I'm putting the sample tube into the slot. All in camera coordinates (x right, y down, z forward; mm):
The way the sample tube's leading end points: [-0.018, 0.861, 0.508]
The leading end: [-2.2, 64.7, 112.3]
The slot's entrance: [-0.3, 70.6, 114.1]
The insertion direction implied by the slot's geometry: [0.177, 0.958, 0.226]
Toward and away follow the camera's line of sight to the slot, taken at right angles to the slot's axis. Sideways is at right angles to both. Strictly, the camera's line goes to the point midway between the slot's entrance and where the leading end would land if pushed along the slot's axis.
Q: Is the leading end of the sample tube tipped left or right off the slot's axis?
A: Left

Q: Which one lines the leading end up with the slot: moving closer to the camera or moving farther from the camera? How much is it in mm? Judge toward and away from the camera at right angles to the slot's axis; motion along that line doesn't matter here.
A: 0.3 mm farther

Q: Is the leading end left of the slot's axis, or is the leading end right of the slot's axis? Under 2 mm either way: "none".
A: none

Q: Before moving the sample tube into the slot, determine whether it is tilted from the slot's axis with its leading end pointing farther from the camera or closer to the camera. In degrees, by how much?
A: 19.2° farther
